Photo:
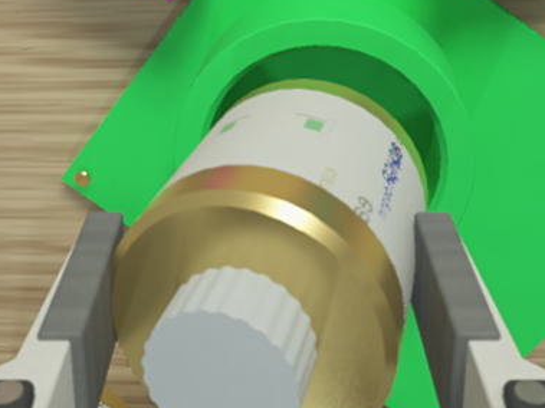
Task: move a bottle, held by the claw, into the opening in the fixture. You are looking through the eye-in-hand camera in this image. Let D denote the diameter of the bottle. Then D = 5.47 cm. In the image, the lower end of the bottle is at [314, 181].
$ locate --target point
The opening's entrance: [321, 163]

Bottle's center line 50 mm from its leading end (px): [254, 308]
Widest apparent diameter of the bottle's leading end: 210 px
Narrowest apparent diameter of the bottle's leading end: 180 px
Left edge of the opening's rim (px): [205, 149]
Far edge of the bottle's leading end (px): [306, 270]
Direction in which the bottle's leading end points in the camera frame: [0.28, -0.25, 0.93]
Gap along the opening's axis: 12.3 mm
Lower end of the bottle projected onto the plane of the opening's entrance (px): [317, 158]
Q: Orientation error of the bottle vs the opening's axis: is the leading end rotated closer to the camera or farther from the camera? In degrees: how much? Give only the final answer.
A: Closer, 1°
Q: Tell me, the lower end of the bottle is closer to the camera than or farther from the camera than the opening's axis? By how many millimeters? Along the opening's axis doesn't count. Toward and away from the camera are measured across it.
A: Closer, 1.2 mm
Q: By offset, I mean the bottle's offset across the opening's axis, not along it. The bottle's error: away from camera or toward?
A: Toward the camera.
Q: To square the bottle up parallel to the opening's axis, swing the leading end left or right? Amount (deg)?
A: Left, 10°
